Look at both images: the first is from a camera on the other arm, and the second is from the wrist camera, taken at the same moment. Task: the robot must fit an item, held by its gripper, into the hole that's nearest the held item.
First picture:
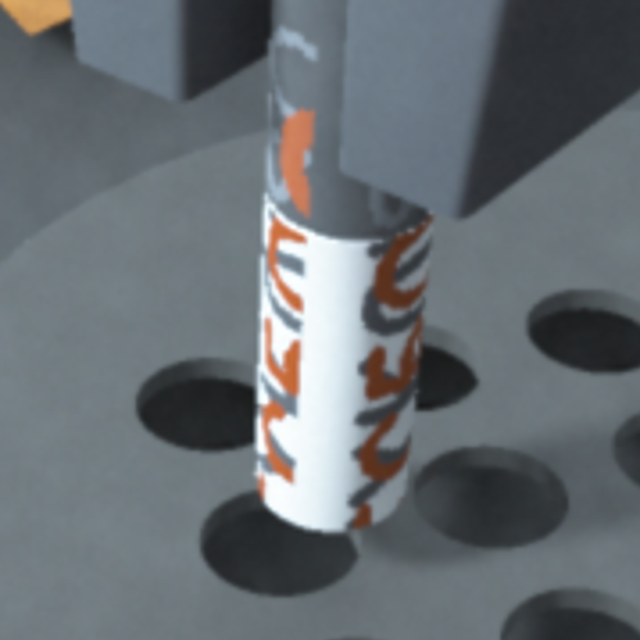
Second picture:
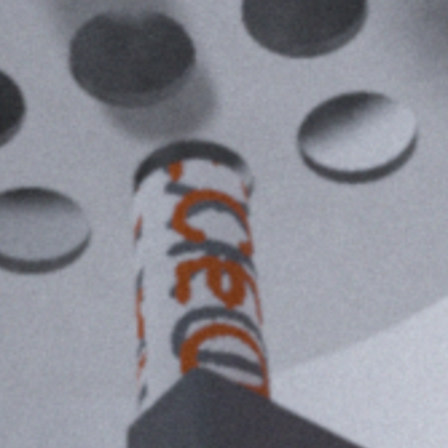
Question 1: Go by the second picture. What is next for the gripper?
Tilt the item's tail end 3.3° left, pivoting on its tip. Move the item 3.5 mm to the far side. Then push it straight in.
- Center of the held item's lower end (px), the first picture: (331, 481)
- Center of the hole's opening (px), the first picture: (280, 540)
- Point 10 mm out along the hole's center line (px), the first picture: (283, 432)
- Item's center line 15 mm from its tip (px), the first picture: (342, 315)
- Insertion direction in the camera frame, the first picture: [-0.06, 0.74, 0.67]
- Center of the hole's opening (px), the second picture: (192, 185)
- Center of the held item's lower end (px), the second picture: (191, 201)
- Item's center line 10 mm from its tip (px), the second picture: (197, 285)
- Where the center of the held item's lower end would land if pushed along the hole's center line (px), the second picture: (191, 158)
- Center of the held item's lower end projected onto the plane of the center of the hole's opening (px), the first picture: (328, 540)
